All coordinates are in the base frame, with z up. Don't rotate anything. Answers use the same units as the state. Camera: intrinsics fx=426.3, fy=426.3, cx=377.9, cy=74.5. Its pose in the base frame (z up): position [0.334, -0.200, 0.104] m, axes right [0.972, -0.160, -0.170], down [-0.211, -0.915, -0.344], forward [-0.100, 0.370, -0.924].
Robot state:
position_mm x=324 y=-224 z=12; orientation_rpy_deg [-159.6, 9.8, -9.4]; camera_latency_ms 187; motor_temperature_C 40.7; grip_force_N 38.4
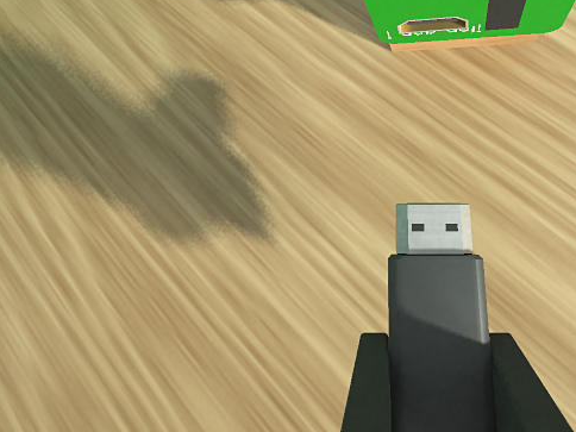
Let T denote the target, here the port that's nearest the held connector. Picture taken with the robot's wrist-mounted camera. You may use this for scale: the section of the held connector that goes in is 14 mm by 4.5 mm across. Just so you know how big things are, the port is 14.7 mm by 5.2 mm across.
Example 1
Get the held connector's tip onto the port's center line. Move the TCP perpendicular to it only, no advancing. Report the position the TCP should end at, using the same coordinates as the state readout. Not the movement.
x=326 y=-224 z=12
